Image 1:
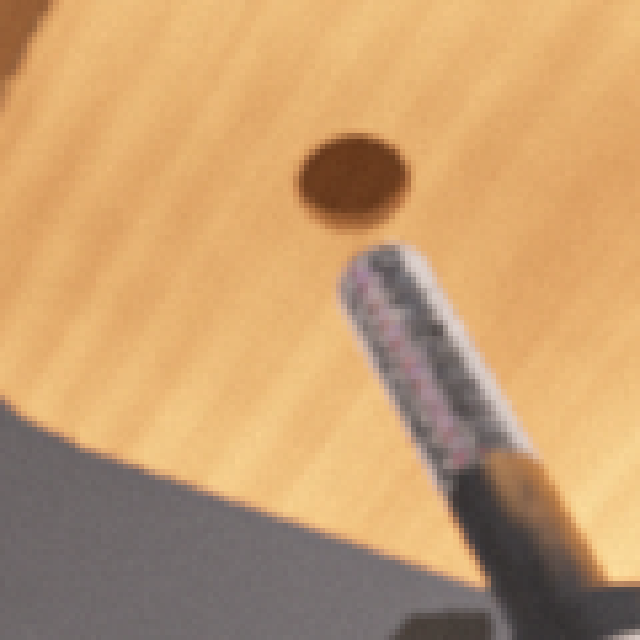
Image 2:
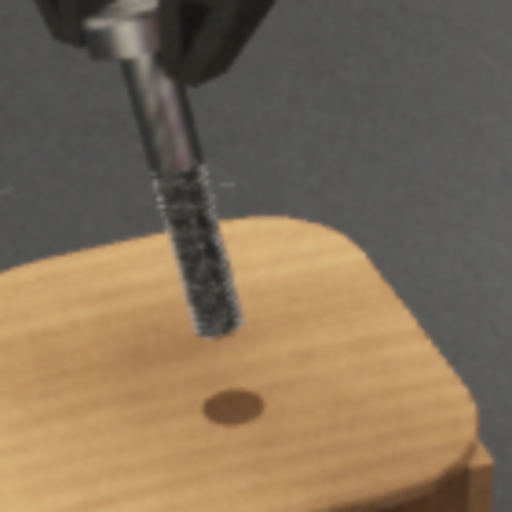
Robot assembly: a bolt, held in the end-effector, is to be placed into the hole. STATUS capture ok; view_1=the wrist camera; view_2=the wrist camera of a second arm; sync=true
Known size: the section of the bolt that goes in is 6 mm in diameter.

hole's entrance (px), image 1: [353, 184]
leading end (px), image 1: [381, 281]
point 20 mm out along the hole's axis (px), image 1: [392, 380]
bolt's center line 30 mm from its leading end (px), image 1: [562, 610]
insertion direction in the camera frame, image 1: [-0.17, -0.73, 0.67]
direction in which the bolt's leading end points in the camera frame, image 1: [-0.36, -0.69, 0.63]
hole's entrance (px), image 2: [233, 407]
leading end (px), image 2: [219, 328]
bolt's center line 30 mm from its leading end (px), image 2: [154, 80]
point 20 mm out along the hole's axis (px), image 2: [220, 260]
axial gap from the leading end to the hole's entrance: 11 mm
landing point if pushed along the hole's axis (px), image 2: [227, 408]
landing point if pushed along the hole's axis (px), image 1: [359, 174]
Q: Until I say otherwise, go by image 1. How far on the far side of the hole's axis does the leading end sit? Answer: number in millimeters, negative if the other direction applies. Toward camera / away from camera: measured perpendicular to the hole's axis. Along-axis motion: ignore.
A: -1
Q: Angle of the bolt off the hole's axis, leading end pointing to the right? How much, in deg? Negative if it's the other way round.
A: -11
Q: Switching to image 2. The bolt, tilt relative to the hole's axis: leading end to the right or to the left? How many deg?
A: right, 8 degrees
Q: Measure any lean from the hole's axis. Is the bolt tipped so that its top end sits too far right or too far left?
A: left
